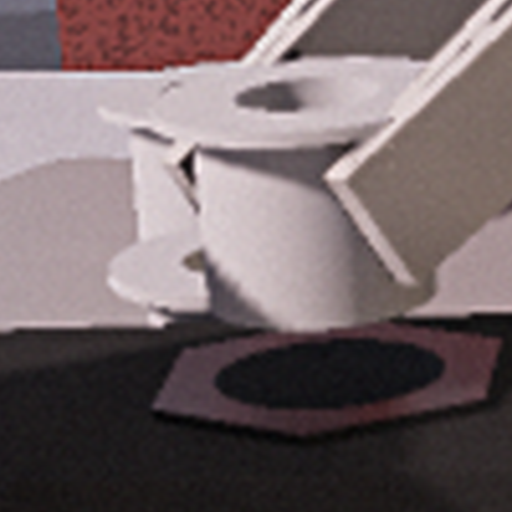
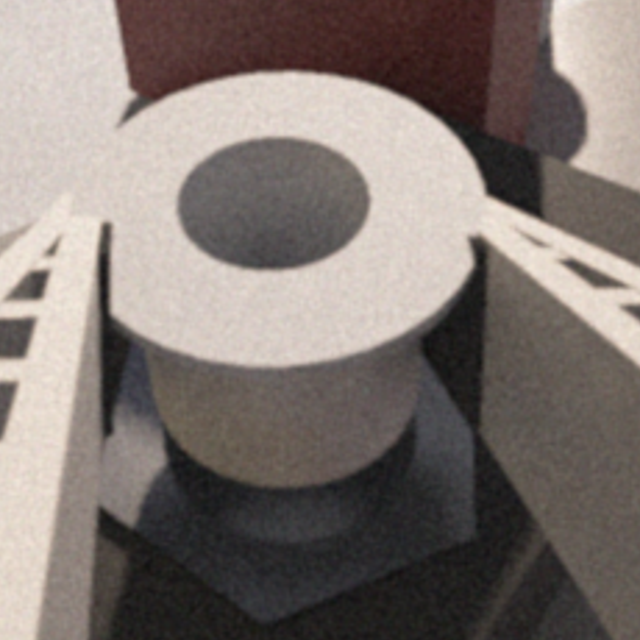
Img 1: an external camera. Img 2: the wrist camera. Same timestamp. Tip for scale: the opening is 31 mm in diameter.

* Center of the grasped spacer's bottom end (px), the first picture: (322, 296)
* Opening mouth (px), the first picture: (329, 373)
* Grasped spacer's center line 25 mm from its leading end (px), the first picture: (307, 113)
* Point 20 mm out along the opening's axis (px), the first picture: (317, 229)
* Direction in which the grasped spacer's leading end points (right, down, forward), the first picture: [0.09, 0.96, 0.26]
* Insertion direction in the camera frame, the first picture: [0.09, 0.96, 0.26]
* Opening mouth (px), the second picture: (287, 424)
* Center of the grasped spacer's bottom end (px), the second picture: (284, 370)
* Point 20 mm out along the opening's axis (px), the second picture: (279, 318)
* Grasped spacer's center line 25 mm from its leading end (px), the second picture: (273, 218)
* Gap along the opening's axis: 10.7 mm
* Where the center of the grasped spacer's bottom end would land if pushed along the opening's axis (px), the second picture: (288, 424)
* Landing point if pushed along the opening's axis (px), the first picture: (328, 373)
